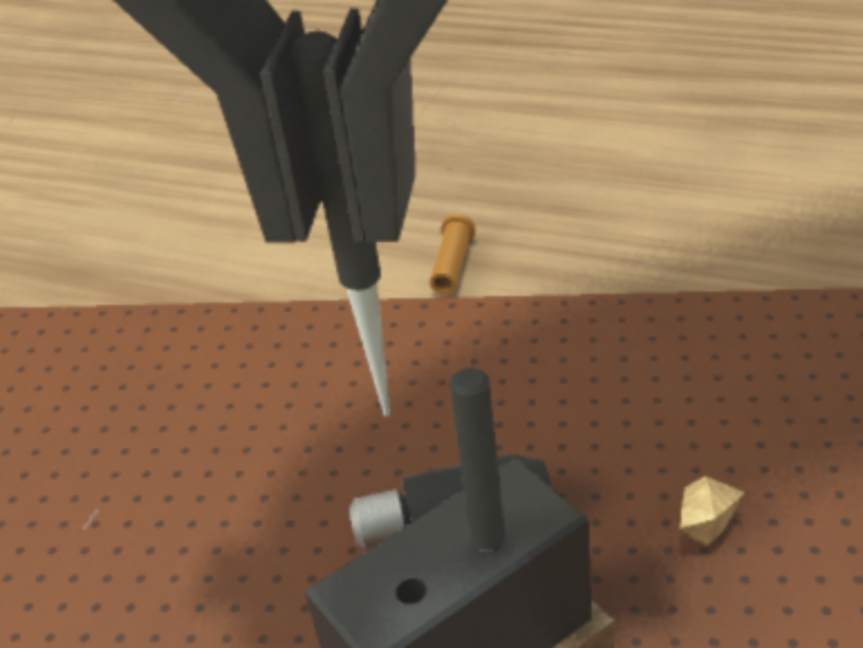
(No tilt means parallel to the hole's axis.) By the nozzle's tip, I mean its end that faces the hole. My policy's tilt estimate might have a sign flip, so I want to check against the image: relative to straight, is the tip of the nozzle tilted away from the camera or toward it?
The tip is tilted away from the camera.
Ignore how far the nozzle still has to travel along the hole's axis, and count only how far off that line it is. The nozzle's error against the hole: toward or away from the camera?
Away
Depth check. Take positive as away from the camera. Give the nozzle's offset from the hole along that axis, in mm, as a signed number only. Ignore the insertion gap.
+12
